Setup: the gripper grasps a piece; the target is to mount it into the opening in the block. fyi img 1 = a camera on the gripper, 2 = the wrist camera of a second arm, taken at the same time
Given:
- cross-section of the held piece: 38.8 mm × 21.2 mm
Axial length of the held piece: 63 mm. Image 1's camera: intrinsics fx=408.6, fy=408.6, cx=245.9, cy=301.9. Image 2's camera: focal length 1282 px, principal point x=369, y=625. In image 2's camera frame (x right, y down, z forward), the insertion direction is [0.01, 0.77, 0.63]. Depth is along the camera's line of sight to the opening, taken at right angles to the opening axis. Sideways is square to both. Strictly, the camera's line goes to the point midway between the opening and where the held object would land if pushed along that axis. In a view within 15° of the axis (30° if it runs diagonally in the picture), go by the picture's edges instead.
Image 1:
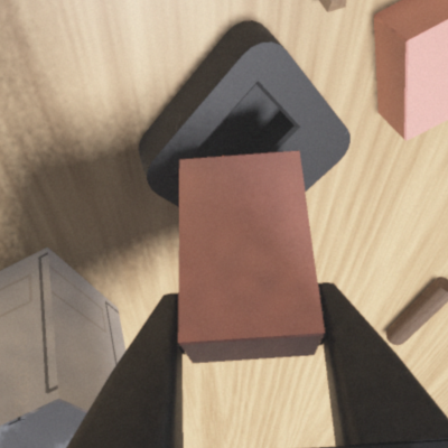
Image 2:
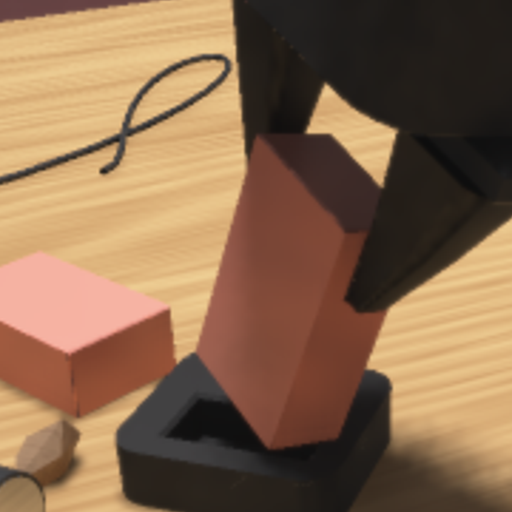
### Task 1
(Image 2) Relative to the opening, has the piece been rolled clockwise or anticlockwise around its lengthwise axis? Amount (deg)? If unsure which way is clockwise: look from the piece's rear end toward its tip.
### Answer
clockwise, 37°

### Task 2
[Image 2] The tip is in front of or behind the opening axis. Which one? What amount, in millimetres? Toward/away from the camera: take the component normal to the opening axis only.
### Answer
behind, 1 mm

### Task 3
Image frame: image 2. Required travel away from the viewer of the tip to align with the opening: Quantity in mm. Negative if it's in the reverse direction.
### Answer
-1

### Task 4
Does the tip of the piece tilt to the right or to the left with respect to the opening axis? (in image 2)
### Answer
left

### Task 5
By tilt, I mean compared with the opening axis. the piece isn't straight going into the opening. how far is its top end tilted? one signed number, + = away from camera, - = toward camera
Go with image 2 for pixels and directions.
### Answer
-9°

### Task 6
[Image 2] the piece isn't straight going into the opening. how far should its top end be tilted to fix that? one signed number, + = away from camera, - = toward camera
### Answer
+9°
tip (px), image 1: x=241, y=175
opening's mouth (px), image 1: x=235, y=152
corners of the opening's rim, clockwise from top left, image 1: x=257, y=86, x=296, y=127, x=218, y=204, x=175, y=176
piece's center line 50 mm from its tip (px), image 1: x=249, y=309
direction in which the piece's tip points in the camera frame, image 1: [-0.06, -0.92, 0.39]
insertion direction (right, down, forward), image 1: [-0.32, -0.77, 0.56]
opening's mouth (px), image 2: x=250, y=425
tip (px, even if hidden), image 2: x=265, y=396
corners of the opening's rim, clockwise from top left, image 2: x=198, y=394, x=336, y=416, x=307, y=458, x=163, y=434
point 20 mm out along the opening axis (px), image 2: x=245, y=355
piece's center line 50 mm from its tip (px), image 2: x=321, y=228
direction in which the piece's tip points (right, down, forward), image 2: [-0.32, 0.66, 0.68]
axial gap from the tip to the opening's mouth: 7 mm
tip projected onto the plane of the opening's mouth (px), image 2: x=267, y=421
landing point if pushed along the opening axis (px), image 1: x=234, y=163

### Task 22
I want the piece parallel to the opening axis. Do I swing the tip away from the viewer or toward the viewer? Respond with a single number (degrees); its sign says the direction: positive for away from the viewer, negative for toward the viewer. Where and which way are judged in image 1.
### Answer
+7

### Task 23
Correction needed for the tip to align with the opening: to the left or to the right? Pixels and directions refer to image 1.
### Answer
right

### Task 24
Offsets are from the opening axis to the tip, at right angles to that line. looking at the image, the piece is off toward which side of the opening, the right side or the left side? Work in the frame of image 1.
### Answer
the left side
